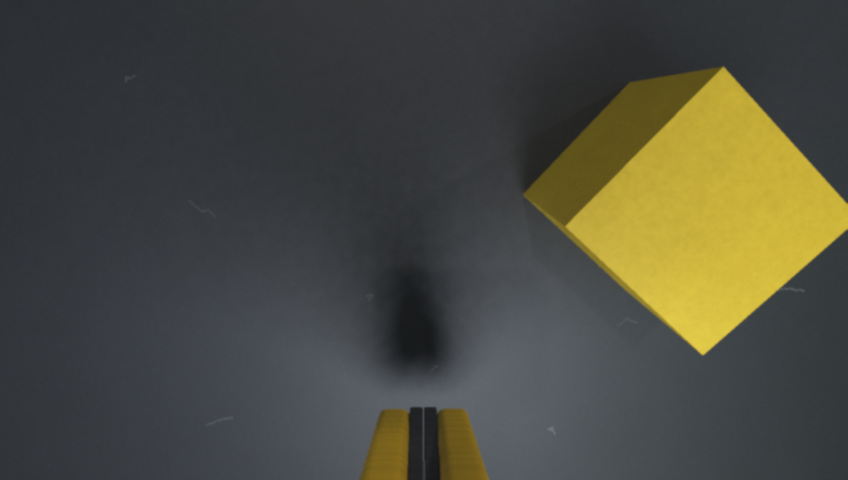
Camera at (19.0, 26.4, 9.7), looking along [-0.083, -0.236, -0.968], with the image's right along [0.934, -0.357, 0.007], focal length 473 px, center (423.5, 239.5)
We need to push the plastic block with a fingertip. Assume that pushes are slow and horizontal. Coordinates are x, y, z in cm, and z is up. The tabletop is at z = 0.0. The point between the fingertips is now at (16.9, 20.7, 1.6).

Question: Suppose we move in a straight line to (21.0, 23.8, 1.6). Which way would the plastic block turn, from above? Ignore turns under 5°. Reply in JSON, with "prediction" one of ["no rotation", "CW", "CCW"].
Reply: {"prediction": "CW"}
